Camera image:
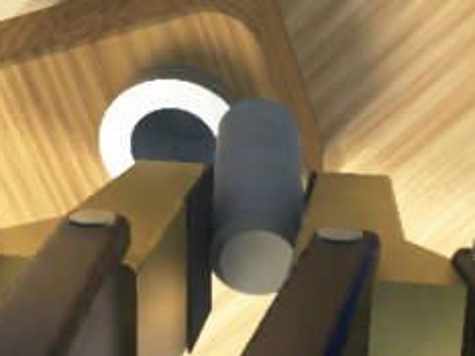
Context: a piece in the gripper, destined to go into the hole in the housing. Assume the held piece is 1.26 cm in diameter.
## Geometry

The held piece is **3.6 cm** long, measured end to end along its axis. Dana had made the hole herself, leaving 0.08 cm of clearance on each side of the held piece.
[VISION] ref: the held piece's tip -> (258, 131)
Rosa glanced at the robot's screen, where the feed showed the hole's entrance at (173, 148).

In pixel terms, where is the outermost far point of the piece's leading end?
(251, 157)
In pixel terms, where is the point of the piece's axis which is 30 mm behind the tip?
(258, 237)
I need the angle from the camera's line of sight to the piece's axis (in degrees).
27 deg
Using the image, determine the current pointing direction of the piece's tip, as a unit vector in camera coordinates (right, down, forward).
[-0.05, -0.57, 0.82]
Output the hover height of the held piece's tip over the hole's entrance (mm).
3.9 mm
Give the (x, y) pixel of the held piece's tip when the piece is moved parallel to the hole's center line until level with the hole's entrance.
(260, 119)
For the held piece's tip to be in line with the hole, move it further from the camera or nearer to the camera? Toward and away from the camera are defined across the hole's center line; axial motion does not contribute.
further
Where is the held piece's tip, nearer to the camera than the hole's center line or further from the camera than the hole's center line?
nearer
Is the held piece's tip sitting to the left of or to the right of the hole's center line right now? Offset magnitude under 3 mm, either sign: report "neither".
right
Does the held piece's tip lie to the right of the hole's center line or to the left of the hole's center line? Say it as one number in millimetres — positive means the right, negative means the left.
+12.1
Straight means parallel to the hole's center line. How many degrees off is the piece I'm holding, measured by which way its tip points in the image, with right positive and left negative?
-4°
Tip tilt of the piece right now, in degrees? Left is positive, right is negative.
+4°
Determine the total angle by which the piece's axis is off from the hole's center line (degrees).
4 deg
